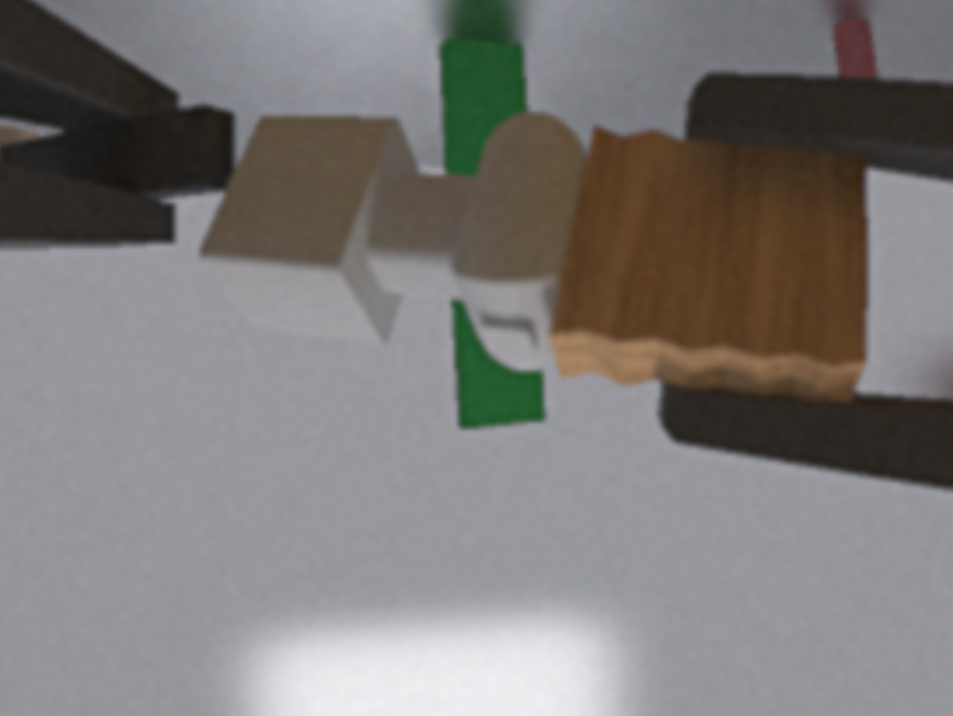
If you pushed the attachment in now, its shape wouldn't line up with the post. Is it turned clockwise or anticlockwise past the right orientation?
It's turned clockwise past it.

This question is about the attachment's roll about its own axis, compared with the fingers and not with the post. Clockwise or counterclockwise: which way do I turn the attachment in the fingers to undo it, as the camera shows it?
counterclockwise

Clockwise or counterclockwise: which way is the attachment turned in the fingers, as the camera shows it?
clockwise

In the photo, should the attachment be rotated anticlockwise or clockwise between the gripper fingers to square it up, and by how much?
It should be rotated 31° anticlockwise between the fingers.

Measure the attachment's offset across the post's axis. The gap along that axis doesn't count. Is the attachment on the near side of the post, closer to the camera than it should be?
No

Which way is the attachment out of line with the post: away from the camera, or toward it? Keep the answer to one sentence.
It is out of line away from the camera.

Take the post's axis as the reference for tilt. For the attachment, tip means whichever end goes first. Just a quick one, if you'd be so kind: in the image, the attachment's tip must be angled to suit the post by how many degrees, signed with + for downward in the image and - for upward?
+8°

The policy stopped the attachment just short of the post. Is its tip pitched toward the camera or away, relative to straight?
Its tip is pitched toward the camera.

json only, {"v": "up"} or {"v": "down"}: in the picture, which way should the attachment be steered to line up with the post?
{"v": "up"}

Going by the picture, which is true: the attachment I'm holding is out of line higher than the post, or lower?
lower

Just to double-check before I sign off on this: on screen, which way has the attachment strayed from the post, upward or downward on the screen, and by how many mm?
Downward, 9 mm
